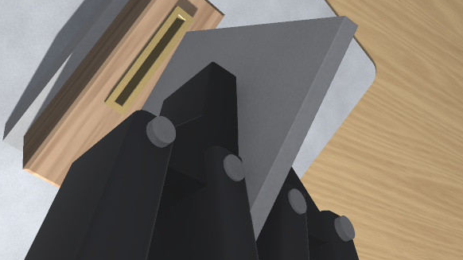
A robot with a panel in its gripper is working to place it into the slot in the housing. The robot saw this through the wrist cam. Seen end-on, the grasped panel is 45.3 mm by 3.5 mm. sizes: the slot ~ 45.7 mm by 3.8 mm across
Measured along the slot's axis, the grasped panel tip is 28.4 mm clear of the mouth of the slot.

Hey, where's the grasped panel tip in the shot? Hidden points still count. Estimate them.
(159, 86)
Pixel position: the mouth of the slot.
(151, 59)
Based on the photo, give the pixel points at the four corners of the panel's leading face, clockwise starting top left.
(186, 31), (193, 36), (131, 144), (122, 140)
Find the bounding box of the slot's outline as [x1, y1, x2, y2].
[114, 15, 185, 106]
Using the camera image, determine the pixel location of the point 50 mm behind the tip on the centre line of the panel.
(210, 103)
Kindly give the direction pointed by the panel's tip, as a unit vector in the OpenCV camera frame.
[-0.39, 0.03, 0.92]
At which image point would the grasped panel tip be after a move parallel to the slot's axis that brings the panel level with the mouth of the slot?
(140, 72)
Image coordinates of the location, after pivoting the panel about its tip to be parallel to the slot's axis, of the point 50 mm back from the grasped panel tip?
(214, 126)
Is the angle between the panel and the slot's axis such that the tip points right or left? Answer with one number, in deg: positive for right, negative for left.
1
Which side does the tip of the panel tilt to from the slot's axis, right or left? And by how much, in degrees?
Right, 1°
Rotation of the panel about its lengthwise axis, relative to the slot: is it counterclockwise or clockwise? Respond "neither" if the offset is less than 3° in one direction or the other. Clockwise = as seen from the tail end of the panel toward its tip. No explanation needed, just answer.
Counterclockwise
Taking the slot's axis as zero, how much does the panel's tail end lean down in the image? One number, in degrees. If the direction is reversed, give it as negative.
-7
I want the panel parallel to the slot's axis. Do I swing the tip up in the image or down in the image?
Up
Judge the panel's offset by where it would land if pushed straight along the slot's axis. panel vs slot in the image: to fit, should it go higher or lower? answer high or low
high
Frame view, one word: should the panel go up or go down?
up
